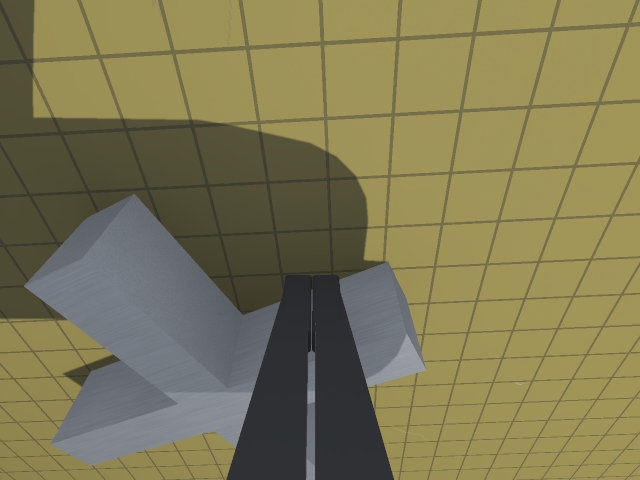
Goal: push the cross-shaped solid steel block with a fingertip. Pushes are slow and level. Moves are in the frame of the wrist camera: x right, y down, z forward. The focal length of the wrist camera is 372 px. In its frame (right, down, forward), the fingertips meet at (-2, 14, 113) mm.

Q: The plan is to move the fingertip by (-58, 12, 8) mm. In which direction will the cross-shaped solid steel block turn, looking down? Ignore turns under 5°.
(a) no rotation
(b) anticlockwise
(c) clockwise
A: b

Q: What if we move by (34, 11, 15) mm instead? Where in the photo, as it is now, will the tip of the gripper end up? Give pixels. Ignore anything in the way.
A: (411, 312)

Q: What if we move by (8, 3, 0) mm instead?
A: (336, 294)
